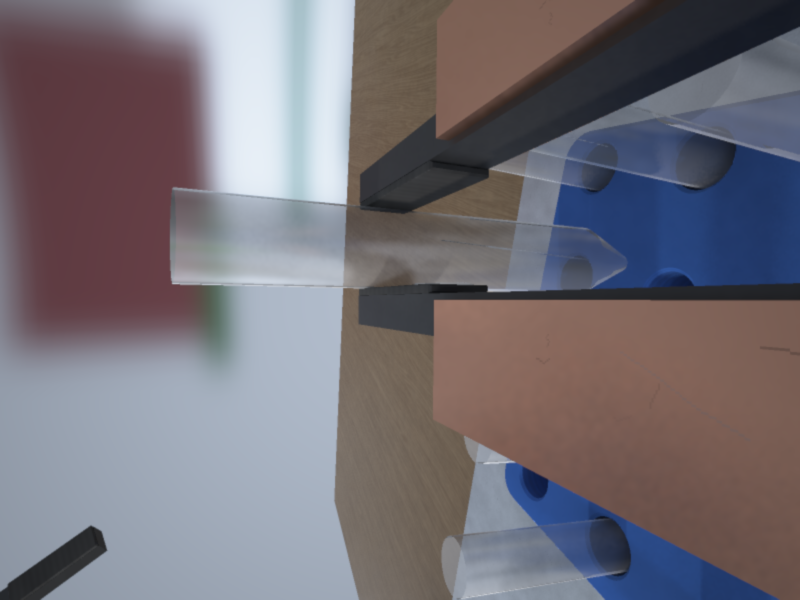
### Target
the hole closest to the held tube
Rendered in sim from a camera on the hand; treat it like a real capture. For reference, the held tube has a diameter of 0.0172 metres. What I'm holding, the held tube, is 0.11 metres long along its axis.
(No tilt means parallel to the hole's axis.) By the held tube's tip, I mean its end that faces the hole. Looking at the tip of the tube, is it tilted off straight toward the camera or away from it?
Away
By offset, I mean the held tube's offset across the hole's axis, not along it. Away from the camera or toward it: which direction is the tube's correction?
Away from the camera.
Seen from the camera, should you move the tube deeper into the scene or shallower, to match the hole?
Deeper
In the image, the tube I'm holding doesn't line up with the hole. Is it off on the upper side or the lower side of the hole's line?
upper
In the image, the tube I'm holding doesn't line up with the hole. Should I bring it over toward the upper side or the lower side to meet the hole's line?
lower
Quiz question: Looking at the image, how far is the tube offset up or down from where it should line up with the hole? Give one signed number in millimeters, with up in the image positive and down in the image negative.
+9.4 mm
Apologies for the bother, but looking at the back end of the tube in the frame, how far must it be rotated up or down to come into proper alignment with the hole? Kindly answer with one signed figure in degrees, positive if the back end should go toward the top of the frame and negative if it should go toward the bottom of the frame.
+3°
